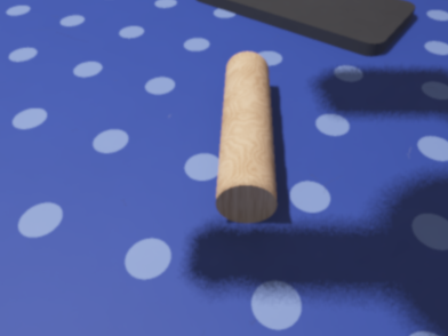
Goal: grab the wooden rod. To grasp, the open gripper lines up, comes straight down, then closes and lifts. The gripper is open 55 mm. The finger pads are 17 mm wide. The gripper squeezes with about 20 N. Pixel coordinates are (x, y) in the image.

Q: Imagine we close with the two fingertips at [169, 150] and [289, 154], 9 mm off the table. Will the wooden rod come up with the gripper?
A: Yes.
